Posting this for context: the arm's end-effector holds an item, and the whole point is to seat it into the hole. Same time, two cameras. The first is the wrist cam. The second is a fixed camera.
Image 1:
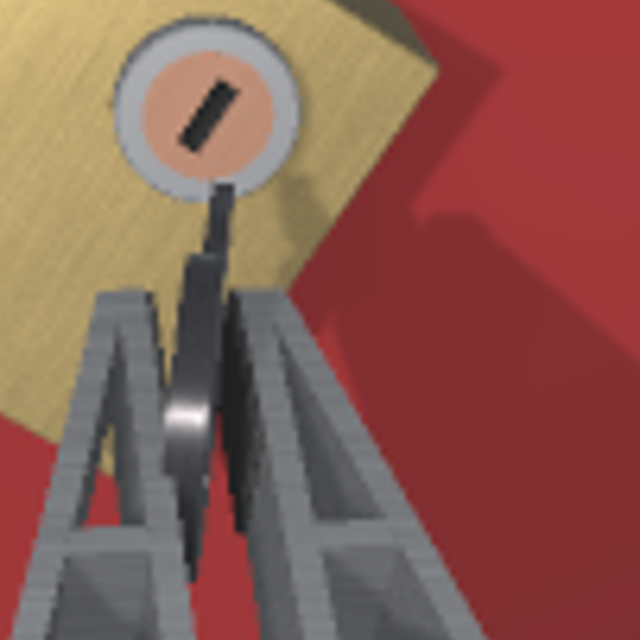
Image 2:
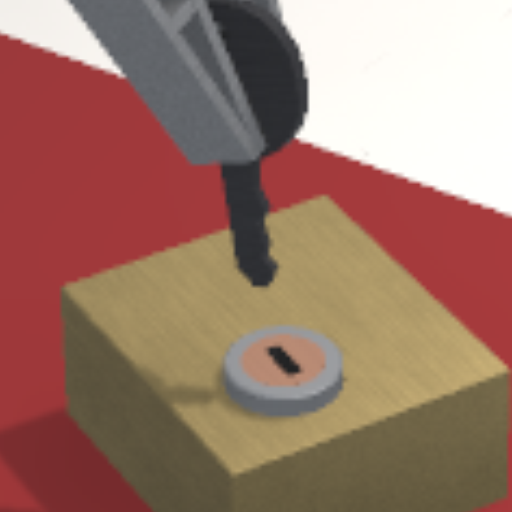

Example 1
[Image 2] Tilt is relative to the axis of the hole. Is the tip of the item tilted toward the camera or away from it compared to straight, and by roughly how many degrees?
Toward the camera, 14°
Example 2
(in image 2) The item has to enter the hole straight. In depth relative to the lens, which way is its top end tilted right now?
Away from the lens
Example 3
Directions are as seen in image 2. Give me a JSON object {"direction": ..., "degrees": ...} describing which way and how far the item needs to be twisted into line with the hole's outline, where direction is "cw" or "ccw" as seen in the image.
{"direction": "cw", "degrees": 31}
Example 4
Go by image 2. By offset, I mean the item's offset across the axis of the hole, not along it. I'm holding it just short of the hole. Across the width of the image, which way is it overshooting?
To the left.
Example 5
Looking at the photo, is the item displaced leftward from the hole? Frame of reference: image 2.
Yes
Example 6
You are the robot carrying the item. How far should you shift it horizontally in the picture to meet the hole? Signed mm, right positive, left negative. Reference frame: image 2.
+3.0 mm
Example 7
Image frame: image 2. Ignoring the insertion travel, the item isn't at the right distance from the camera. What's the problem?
It's too far from the camera.
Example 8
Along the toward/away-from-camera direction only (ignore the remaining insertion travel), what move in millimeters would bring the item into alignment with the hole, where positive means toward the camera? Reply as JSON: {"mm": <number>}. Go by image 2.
{"mm": 1.1}
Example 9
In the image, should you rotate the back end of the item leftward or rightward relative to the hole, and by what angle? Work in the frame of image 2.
Rightward, 8°
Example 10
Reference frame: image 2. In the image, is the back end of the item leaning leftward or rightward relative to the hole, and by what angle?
Leftward, 8°
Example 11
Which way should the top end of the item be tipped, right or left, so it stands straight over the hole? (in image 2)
It should be tipped right.
